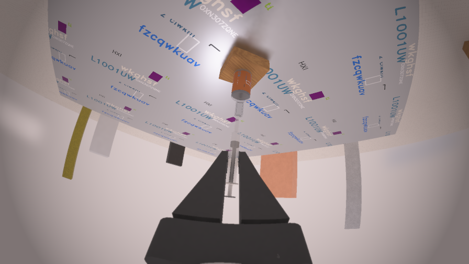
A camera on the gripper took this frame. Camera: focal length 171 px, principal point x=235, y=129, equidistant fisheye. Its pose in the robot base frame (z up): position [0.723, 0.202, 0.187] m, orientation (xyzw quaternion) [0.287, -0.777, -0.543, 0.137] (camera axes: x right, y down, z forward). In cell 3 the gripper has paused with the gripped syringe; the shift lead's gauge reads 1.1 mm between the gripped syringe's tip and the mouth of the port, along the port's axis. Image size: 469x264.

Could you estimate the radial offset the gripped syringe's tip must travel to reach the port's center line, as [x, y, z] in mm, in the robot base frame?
[-0.3, -1.4, 0.0]
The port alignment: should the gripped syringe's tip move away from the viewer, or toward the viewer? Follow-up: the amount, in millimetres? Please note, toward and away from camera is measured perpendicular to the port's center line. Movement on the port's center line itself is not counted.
Can't tell exactly from this view: probably between 8.0 mm toward and 5.0 mm away. A closer look or another angle would help.
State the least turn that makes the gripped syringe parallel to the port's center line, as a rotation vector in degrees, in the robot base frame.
[0, 0, 0]
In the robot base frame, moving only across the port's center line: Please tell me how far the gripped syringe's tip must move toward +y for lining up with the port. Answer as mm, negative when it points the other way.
-1.4
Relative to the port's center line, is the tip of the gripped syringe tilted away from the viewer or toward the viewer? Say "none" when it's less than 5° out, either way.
none
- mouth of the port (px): x=238, y=115
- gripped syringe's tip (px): x=237, y=116
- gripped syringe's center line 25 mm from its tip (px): x=235, y=135
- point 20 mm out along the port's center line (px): x=237, y=130
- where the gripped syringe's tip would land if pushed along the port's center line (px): x=237, y=116
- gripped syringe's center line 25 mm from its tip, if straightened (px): x=235, y=135
